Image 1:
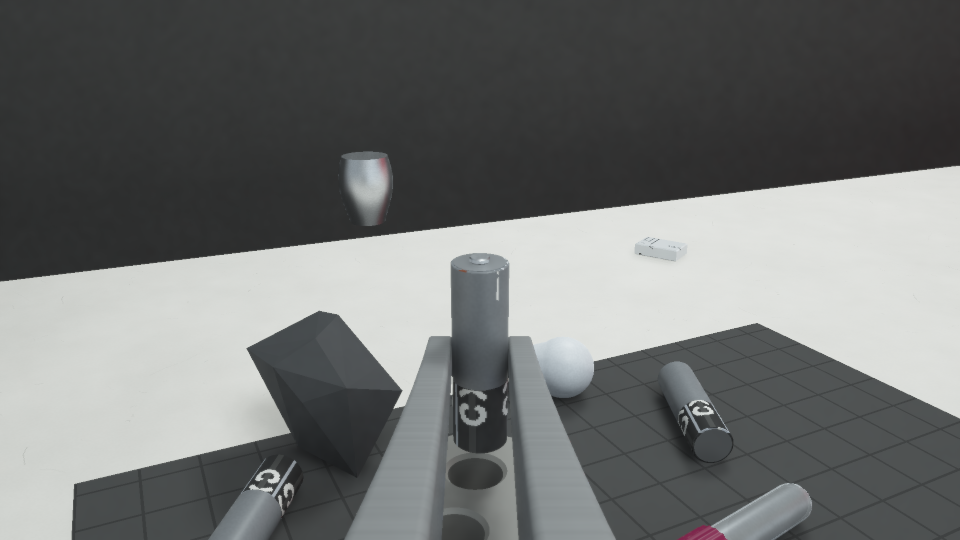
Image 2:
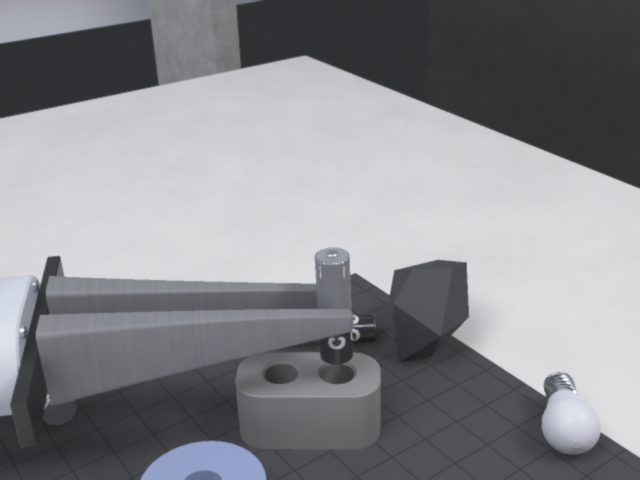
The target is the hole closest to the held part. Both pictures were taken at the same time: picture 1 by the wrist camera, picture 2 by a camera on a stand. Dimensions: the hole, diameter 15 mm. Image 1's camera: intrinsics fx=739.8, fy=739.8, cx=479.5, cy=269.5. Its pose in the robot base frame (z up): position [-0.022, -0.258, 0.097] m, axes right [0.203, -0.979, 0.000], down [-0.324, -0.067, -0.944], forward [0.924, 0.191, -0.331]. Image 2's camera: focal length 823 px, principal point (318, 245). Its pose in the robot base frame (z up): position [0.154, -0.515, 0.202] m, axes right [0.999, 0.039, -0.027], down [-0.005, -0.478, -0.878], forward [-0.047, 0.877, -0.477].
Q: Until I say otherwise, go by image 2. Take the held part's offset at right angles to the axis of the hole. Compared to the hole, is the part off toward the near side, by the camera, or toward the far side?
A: Toward the near side, 1.3 mm.
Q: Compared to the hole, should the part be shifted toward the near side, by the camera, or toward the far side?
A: Toward the far side, 1.3 mm.
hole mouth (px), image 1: (475, 470)
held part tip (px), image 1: (480, 438)
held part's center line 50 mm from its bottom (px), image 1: (479, 261)
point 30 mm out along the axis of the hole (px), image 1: (475, 370)
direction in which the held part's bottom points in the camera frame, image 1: [0.00, 0.94, 0.35]
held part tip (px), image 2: (336, 355)
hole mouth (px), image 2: (337, 372)
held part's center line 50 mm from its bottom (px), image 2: (332, 255)
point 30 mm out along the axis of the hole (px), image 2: (336, 315)
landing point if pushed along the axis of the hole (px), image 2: (337, 374)
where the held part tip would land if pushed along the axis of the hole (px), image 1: (480, 471)
